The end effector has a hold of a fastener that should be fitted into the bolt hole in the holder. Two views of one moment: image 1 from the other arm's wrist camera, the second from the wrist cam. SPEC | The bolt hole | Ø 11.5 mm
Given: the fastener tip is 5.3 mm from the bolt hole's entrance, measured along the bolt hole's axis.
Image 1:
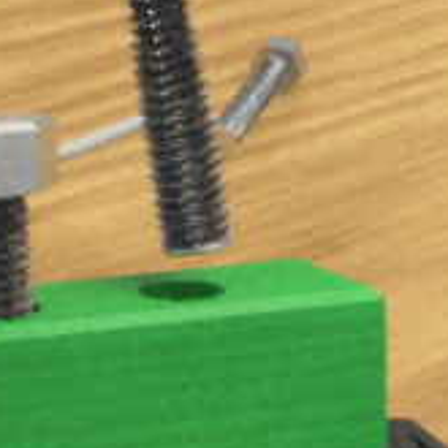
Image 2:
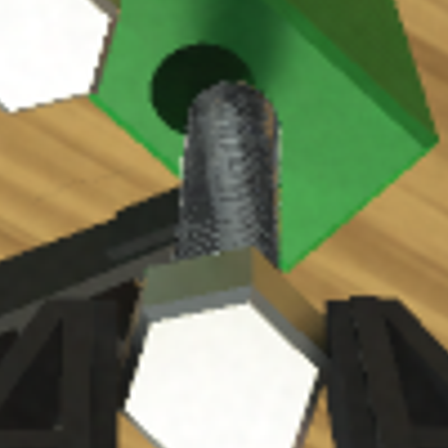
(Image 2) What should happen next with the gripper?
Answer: Tilt the fastener's tail end 3 degrees to the right and 7 degrees away from the viewer, pivoting on its leading end. Move the fastener 3 mm to the left and 1 mm toward the viewer. Then guide it straight in.
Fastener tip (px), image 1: x=197, y=247
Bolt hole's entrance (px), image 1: x=181, y=290
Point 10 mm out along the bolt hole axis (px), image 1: x=179, y=215
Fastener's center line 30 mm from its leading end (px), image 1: x=160, y=21
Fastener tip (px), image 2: x=232, y=122
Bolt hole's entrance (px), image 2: x=202, y=91
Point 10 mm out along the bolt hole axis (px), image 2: x=206, y=133
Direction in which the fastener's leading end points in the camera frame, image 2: [0.09, -0.26, 0.96]
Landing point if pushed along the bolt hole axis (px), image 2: x=229, y=100
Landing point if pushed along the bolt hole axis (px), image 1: x=199, y=286
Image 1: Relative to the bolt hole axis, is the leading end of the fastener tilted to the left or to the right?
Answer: Right
